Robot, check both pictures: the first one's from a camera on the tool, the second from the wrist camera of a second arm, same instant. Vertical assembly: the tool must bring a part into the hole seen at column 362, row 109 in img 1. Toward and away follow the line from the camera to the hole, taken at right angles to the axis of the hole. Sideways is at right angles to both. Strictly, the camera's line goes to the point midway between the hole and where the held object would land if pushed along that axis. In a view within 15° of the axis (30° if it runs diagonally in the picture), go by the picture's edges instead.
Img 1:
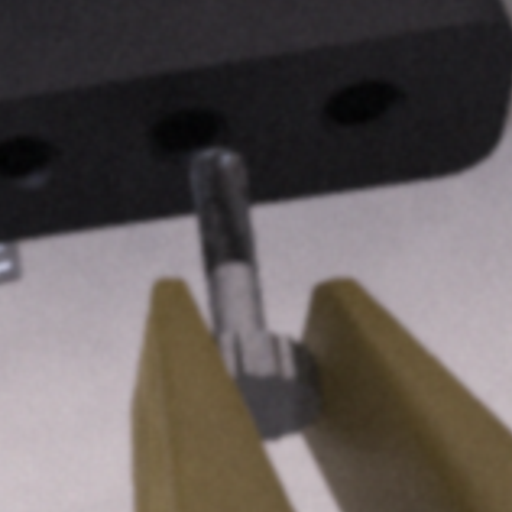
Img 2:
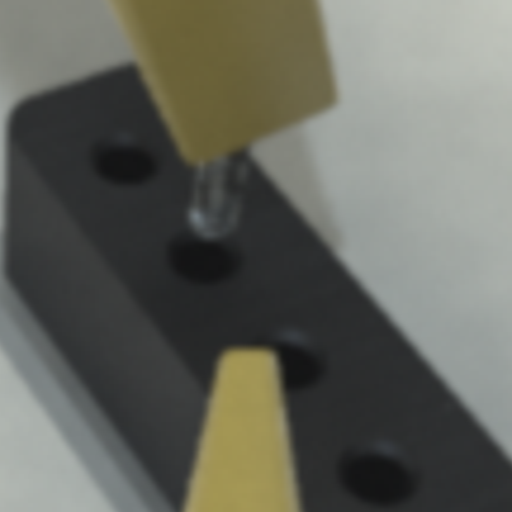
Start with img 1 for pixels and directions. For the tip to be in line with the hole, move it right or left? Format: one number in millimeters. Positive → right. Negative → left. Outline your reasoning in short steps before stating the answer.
Tip at (216, 164), hole at (362, 109)
Gap along the axis ≈ 2.2 mm
Pushed straight in, it lands at (212, 147)
Its miss has a component of 154.5 px left
Scale that way ≈ 11.0 px/mm
Offset = 154.5 / 11.0 = 14.0 mm
Answer: +14.0
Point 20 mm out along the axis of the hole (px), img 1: (420, 275)
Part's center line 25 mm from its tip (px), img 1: (245, 380)
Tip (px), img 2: (212, 220)
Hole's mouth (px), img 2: (126, 159)
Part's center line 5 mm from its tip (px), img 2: (218, 188)
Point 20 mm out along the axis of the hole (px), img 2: (138, 16)
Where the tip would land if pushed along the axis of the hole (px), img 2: (210, 235)
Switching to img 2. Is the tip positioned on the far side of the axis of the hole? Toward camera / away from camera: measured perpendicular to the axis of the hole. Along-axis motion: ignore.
No
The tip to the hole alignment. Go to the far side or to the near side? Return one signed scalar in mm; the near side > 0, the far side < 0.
-10.2
